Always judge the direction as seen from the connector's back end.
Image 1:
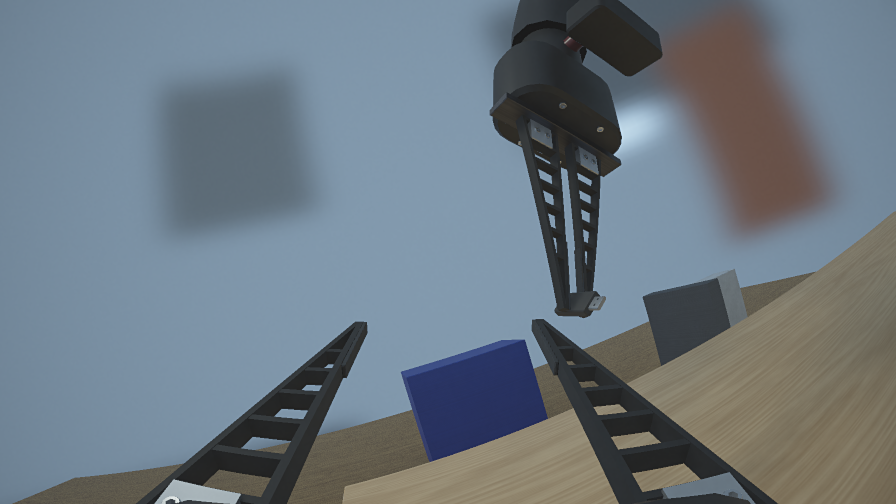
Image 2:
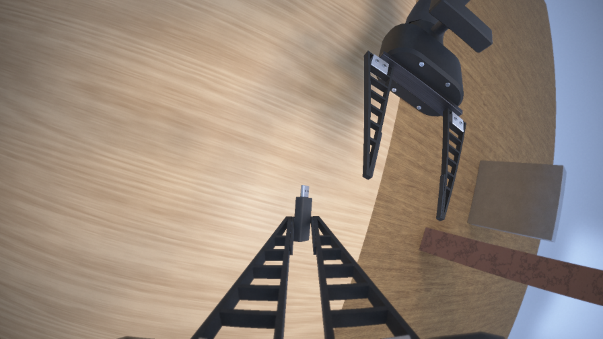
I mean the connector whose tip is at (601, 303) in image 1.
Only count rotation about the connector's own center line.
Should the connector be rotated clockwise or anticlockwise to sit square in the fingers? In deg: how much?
Clockwise, 26 degrees
